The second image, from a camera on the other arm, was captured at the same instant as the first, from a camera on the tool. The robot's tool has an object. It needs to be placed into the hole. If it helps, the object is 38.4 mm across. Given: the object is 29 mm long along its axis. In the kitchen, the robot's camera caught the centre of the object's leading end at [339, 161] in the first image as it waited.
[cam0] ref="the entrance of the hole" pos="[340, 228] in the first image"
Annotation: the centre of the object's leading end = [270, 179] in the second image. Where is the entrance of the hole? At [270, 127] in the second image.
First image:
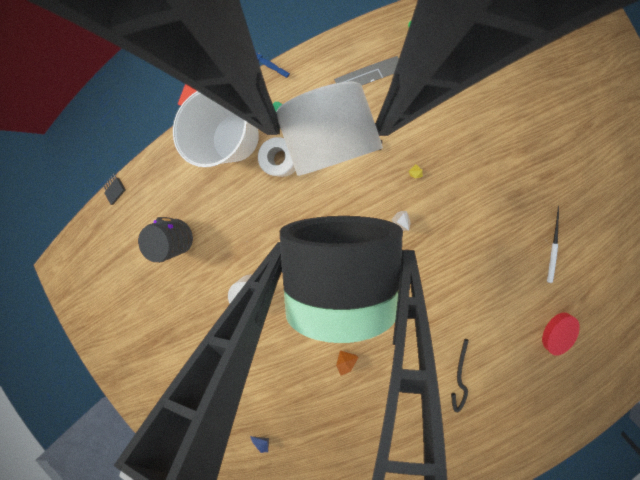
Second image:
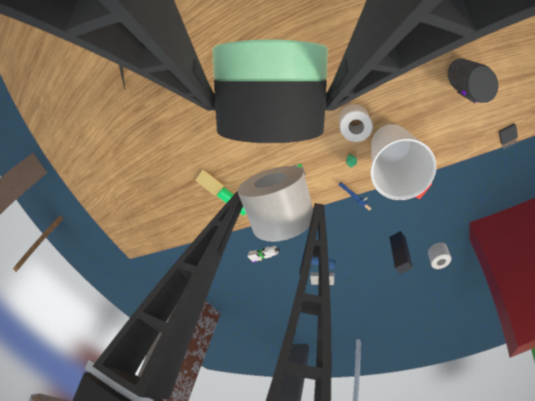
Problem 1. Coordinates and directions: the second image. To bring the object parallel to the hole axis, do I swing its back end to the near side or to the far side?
Far side

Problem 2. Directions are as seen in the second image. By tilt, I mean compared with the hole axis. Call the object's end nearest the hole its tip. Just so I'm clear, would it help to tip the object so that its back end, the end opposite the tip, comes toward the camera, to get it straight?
No

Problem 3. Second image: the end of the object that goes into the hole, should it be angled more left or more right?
right
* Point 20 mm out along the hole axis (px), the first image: [340, 183]
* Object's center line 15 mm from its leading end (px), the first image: [328, 128]
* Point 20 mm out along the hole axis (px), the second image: [270, 163]
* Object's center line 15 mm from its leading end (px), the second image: [277, 202]
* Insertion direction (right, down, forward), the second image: [0.00, -0.87, -0.50]
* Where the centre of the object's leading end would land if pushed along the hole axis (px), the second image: [270, 127]
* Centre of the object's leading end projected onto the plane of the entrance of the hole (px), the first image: [341, 228]
